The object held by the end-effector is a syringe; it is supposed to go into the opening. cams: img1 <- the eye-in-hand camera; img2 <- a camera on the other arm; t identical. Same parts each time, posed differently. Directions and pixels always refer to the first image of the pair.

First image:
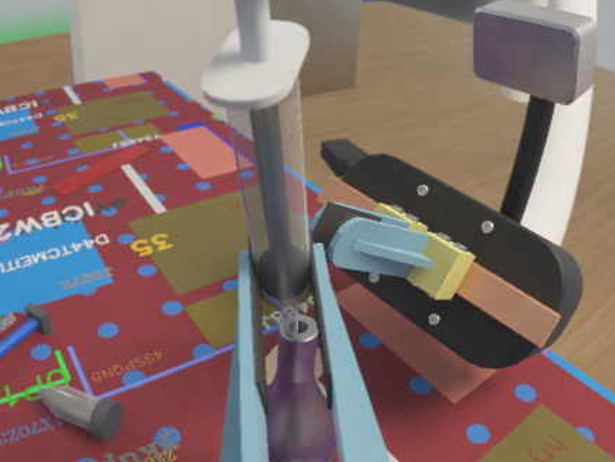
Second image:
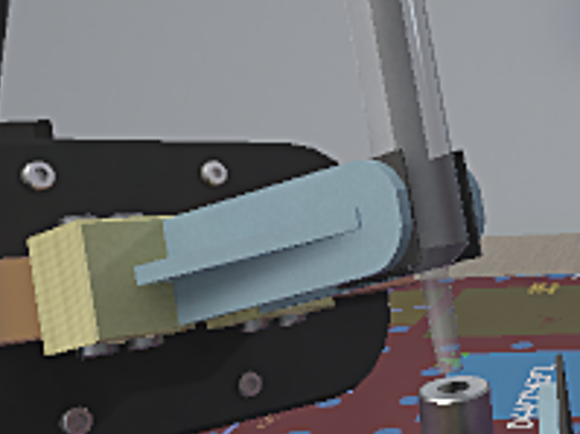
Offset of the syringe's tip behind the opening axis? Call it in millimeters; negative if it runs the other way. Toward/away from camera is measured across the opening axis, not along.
-2.5

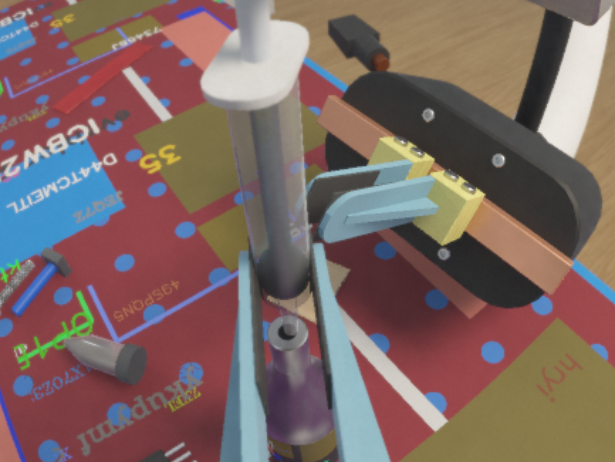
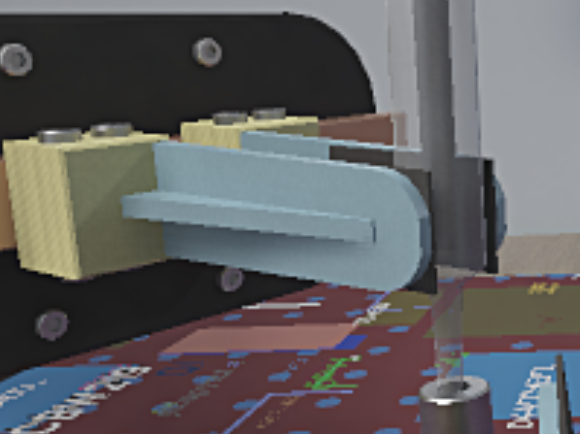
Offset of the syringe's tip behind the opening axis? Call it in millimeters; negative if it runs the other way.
+0.4
